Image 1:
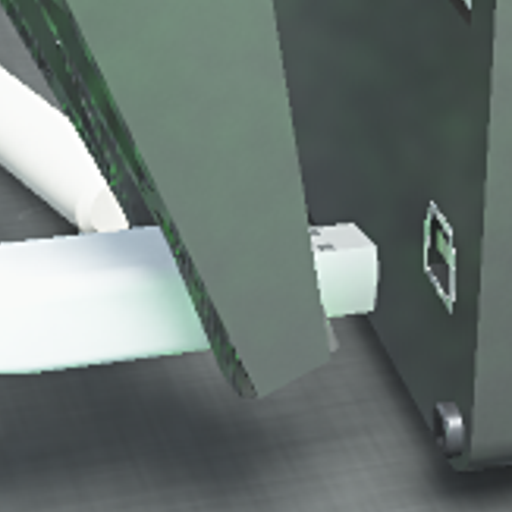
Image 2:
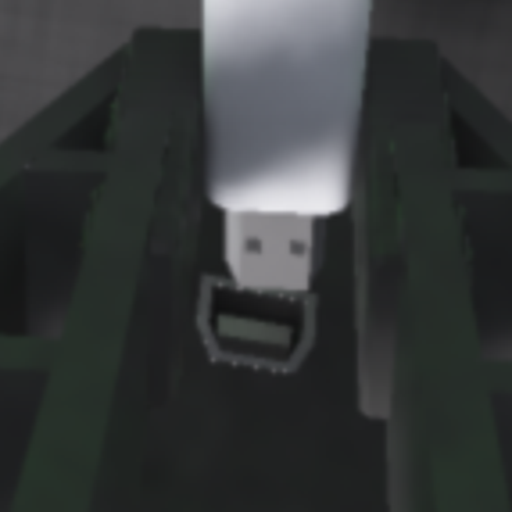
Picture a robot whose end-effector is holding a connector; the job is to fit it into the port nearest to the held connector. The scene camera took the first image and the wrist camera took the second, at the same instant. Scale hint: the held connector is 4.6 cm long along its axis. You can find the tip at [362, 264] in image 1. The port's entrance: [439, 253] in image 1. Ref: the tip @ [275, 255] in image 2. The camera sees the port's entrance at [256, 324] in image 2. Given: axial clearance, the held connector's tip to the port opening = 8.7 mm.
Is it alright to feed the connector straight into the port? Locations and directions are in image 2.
Not yet. Swing the connector's tail end 8 degrees right and 7 degrees away from the camera, pivoting on its tip. Then slide it straight in.
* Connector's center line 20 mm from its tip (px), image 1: [192, 285]
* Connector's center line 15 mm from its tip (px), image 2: [280, 135]
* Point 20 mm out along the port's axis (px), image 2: [301, 158]
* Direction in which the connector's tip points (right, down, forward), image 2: [-0.01, 0.66, 0.75]
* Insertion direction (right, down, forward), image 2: [-0.17, 0.72, 0.68]
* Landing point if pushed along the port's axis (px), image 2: [256, 324]
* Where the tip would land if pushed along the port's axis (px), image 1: [439, 253]
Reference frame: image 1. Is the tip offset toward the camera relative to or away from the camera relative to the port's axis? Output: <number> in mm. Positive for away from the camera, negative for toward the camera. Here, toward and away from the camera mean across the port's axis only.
0.0
